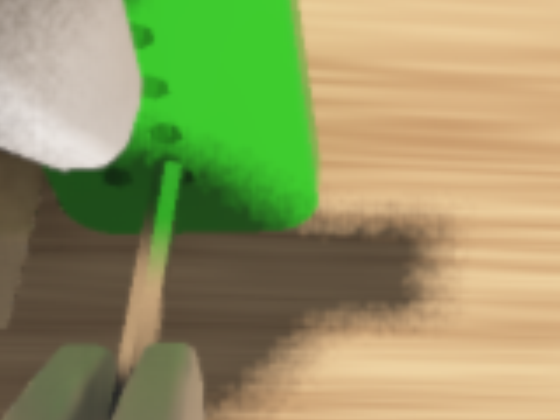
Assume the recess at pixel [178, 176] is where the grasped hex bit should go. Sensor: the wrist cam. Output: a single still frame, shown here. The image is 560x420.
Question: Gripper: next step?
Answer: Shift the grasped hex bit 1 mm right and 3 mm farther from the camera. Then guide it straight in.
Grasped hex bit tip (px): (169, 168)
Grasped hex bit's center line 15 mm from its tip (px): (150, 283)
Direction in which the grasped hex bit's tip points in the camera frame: [-0.03, -0.76, 0.65]
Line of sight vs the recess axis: 53°
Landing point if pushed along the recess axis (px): (171, 157)
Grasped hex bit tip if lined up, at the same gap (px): (176, 186)
